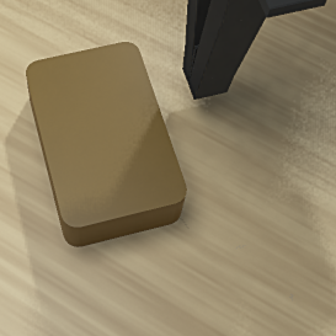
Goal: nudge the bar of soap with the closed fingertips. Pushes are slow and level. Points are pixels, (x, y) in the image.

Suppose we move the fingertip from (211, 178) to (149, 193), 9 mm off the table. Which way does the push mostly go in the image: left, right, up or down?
left

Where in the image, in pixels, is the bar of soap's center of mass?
(102, 140)

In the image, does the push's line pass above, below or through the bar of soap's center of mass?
Below it

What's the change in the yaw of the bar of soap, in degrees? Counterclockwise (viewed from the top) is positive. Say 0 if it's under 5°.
-18
